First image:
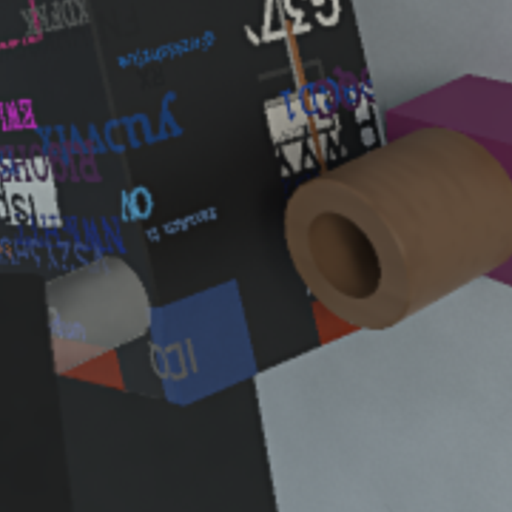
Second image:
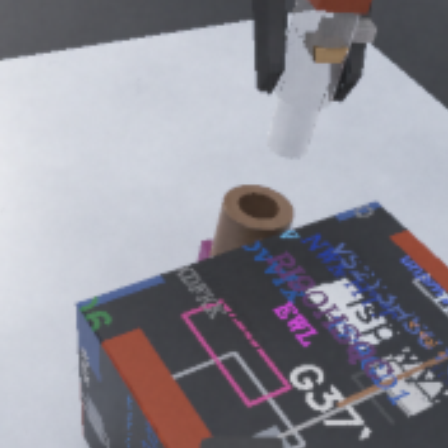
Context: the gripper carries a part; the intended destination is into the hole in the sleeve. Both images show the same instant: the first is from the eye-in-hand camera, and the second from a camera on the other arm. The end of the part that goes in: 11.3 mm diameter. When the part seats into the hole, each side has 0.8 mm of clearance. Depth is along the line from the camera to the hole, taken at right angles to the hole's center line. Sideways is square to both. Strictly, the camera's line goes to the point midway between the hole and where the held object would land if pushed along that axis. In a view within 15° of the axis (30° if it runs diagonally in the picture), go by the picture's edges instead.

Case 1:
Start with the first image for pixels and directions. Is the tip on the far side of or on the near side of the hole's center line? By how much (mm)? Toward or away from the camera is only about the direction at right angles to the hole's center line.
7.8 mm to the far side
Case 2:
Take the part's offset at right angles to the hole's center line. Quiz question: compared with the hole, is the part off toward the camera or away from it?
Away from it
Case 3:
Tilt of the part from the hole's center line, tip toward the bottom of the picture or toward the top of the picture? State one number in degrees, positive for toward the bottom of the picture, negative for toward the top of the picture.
1
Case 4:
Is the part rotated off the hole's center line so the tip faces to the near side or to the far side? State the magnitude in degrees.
1 degree to the near side
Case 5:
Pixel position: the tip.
[125, 294]
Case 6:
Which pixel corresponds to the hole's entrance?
[343, 255]
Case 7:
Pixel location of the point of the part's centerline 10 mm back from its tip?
[66, 321]
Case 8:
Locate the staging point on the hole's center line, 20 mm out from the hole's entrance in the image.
[238, 309]
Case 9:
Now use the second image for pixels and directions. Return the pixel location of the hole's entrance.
[258, 205]
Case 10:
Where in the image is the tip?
[286, 146]
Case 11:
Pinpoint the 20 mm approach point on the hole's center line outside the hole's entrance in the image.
[273, 152]
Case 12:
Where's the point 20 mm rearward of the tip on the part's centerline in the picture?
[305, 83]
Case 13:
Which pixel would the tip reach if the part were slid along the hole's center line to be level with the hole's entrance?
[262, 229]
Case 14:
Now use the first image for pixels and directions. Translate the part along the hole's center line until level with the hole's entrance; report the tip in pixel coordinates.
[282, 218]
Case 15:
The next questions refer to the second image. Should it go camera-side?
No.
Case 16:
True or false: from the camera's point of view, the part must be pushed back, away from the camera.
True
